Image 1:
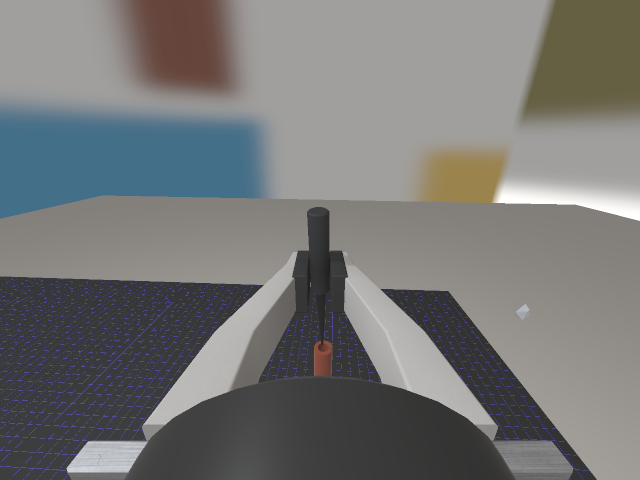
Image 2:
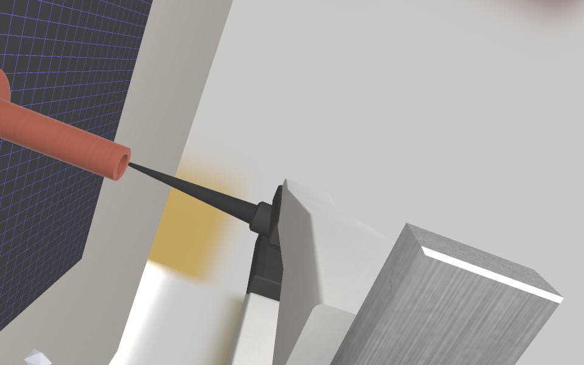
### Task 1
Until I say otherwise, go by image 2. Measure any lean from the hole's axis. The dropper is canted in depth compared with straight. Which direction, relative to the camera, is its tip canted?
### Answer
Away from the camera
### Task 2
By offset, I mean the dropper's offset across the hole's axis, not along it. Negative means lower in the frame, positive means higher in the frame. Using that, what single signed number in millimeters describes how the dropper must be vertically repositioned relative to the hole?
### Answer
-1.1 mm
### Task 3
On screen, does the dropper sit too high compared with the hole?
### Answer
Yes
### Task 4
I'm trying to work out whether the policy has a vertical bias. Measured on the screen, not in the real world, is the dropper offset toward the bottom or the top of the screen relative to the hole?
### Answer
Top
